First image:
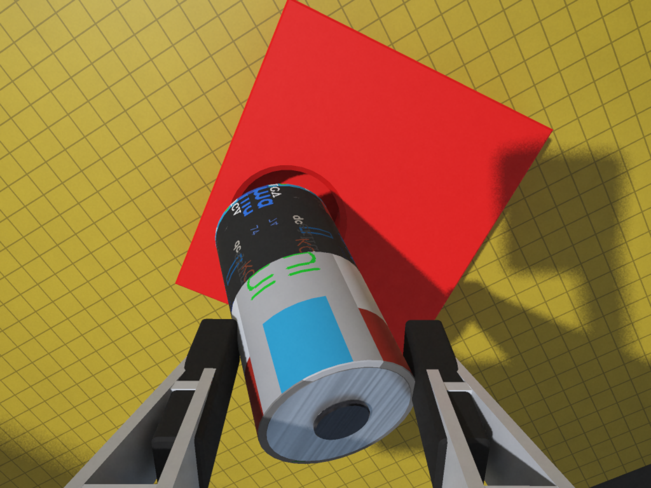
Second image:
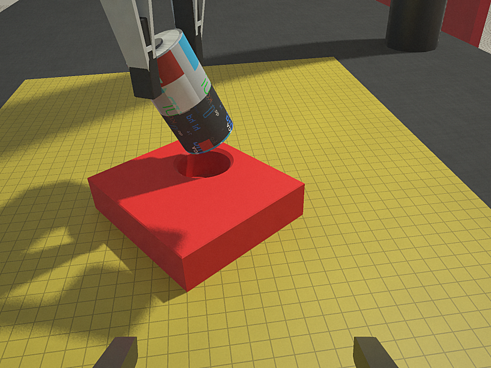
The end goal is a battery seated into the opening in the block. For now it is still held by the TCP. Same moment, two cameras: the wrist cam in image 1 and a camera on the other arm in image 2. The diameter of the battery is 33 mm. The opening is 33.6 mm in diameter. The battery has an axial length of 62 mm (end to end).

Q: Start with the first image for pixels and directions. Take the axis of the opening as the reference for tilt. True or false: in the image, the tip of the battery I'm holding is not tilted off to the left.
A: False
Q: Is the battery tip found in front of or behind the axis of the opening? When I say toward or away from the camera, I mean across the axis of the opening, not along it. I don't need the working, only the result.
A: in front
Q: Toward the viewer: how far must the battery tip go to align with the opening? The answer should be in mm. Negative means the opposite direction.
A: -3
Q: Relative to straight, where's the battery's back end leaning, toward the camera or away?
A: It's leaning away from the camera.
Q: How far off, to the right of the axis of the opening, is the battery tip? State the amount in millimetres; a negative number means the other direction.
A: -3
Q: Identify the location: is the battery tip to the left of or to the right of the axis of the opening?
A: left
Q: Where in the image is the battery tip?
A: (273, 232)
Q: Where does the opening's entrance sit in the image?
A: (287, 223)
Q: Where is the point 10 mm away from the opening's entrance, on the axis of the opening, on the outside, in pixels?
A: (285, 234)
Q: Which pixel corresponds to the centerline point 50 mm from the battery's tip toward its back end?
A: (324, 373)
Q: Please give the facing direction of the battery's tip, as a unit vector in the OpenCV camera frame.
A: [-0.29, -0.61, 0.74]
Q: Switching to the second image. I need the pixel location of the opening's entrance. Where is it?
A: (203, 161)
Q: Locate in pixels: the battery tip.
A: (208, 135)
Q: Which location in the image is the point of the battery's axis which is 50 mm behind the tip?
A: (164, 64)
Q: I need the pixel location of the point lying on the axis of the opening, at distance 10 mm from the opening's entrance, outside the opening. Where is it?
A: (202, 147)
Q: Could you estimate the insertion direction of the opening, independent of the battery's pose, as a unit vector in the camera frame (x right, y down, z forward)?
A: [0.03, 0.83, 0.56]
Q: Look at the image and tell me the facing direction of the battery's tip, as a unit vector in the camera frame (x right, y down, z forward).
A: [0.40, 0.66, 0.64]
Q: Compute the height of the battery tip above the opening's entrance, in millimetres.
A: 18 mm
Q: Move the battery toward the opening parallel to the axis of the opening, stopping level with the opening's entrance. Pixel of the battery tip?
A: (210, 160)
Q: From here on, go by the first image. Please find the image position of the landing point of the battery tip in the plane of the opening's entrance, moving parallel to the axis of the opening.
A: (278, 212)
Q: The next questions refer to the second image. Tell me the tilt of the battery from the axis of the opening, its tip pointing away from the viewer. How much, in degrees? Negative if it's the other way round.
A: 6.8
